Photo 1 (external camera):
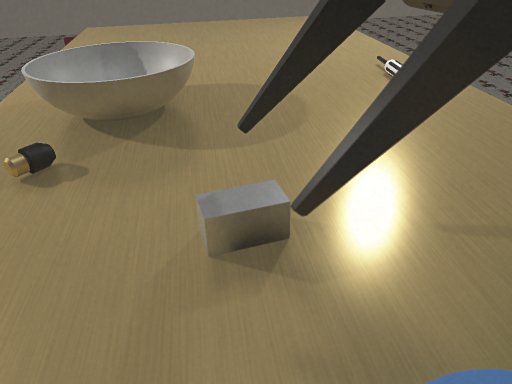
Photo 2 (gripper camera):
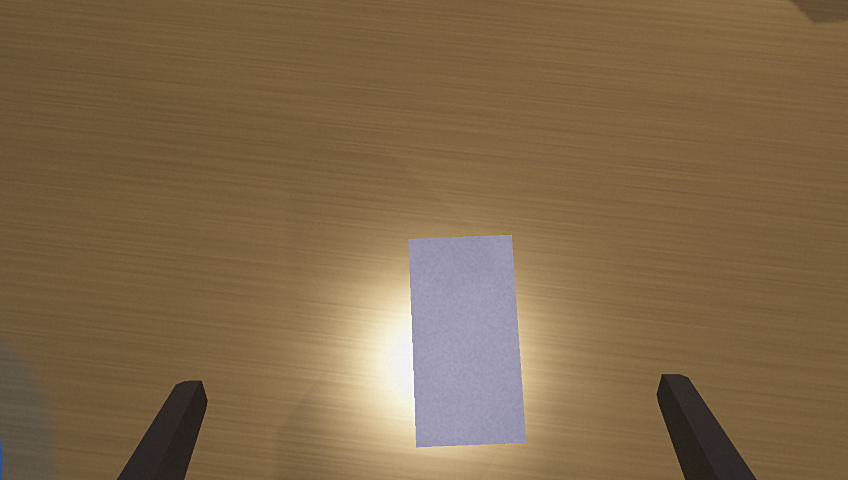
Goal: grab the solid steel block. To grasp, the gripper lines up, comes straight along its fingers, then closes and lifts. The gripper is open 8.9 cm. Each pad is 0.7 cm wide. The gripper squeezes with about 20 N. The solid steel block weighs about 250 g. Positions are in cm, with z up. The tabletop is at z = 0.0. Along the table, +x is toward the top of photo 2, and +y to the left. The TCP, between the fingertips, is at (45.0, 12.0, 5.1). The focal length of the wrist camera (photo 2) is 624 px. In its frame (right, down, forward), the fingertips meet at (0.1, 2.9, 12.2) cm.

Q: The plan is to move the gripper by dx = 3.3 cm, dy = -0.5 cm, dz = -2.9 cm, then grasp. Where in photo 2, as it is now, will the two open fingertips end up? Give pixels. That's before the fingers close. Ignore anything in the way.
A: (276, 254) and (629, 248)

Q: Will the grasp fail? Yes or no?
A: No

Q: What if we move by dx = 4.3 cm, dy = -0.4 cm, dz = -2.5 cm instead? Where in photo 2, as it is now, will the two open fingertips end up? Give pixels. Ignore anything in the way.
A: (268, 208) and (626, 202)
